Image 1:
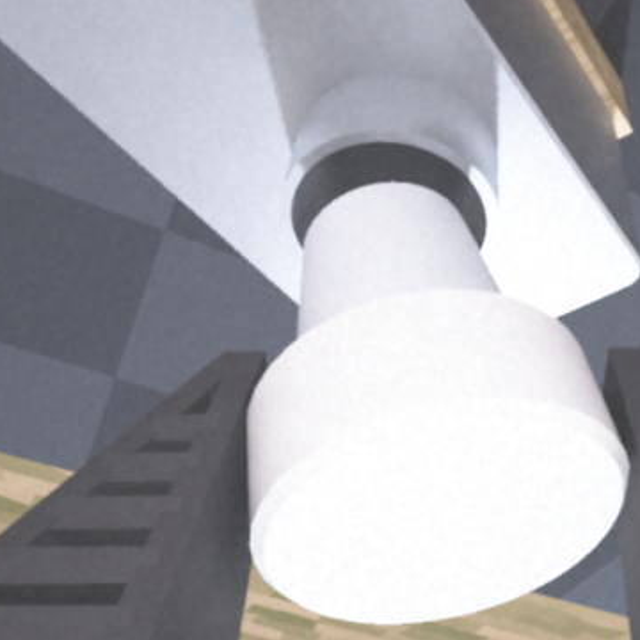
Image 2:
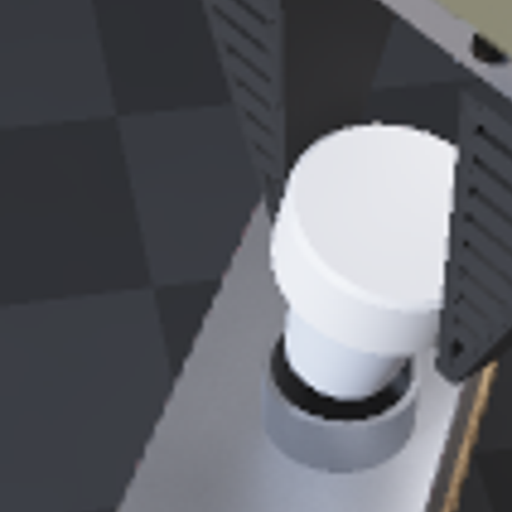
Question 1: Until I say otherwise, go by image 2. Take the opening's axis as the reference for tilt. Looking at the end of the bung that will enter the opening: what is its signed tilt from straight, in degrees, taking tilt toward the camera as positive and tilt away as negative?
-8°
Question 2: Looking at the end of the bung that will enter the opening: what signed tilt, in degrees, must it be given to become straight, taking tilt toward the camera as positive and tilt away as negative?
8°
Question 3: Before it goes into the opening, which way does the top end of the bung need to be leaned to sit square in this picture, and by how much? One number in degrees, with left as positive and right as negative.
9°
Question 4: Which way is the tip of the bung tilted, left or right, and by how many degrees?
Left, 9 degrees
